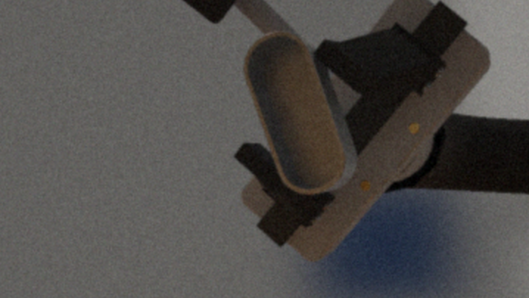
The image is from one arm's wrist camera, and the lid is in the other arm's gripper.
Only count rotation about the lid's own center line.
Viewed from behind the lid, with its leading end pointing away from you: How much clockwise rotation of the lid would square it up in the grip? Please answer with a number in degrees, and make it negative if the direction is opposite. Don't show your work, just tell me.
29
